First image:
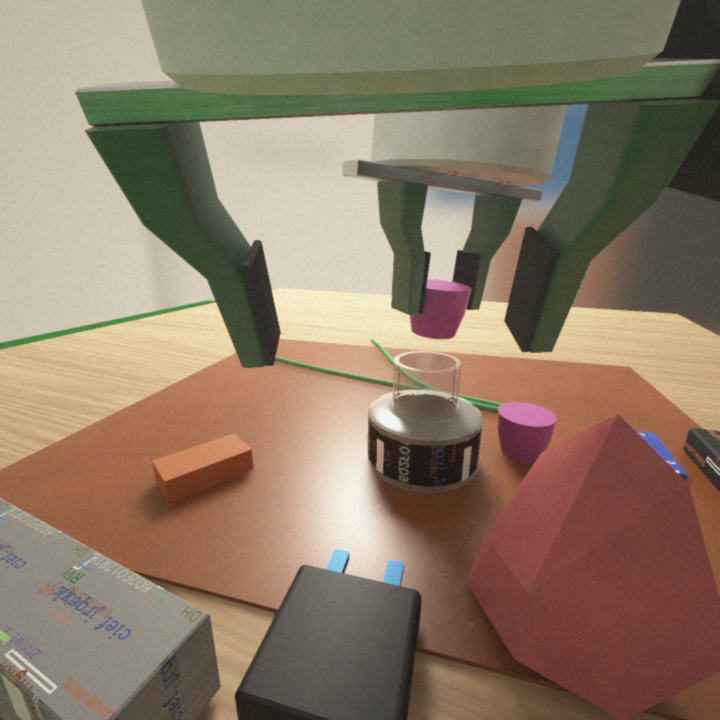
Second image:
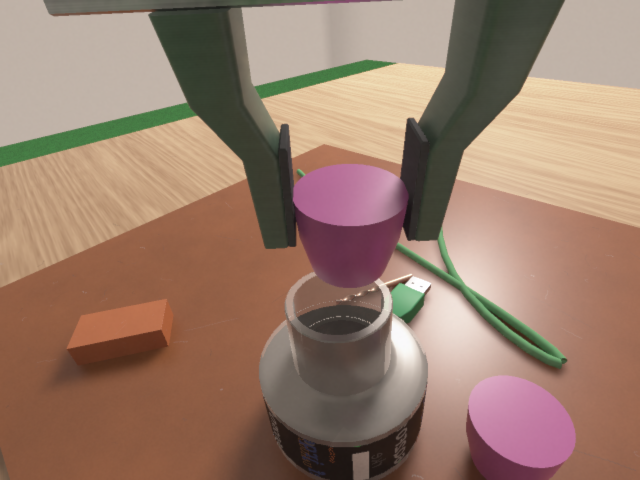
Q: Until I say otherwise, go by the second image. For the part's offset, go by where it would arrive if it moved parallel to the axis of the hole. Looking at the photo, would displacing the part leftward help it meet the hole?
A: Yes
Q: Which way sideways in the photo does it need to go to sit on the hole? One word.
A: left
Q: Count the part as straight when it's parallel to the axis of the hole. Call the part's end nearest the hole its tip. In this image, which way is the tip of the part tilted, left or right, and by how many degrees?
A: Left, 2 degrees
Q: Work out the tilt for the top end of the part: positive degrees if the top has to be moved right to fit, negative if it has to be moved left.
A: -2°
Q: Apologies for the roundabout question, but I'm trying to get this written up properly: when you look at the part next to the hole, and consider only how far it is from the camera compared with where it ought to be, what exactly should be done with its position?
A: Move it closer to the camera
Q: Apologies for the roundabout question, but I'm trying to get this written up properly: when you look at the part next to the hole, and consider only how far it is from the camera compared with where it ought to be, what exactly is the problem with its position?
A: It's too far from the camera
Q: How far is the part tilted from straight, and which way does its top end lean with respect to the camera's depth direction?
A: 5 degrees, top end toward the camera
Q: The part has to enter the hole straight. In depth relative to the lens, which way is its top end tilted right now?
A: Toward the lens
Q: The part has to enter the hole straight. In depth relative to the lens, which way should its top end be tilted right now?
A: Away from the lens
